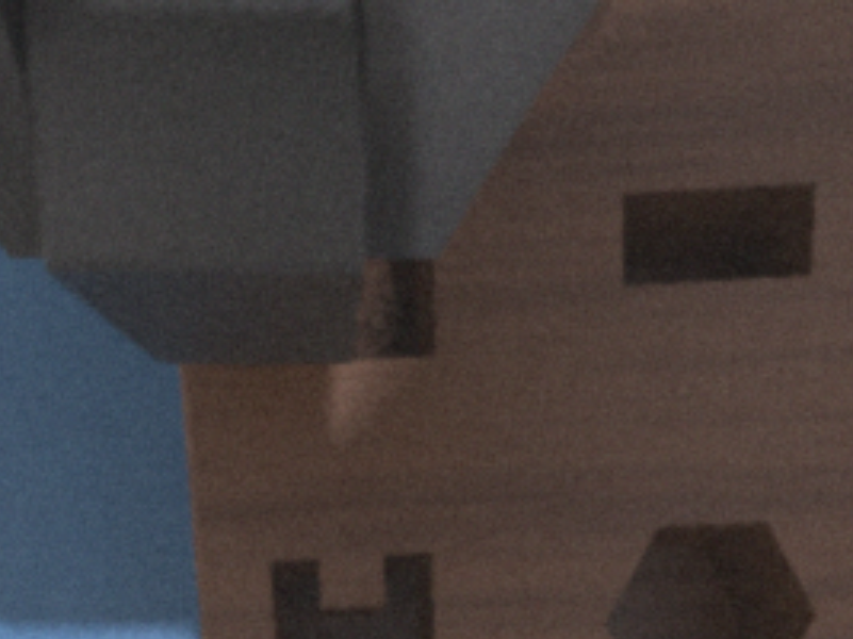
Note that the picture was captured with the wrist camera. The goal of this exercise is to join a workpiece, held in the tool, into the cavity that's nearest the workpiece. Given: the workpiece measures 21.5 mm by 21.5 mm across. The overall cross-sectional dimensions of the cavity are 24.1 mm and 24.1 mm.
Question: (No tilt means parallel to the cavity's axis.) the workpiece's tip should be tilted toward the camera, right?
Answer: yes

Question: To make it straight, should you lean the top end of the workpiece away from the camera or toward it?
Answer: away

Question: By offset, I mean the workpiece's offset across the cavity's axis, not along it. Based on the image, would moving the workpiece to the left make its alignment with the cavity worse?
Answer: Yes

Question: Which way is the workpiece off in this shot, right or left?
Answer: It's off to the left.

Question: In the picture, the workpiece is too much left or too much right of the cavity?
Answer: Too much left

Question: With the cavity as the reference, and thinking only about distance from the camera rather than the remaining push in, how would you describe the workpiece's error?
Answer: Closer to the camera than the target

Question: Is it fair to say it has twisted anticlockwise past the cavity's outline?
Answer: No
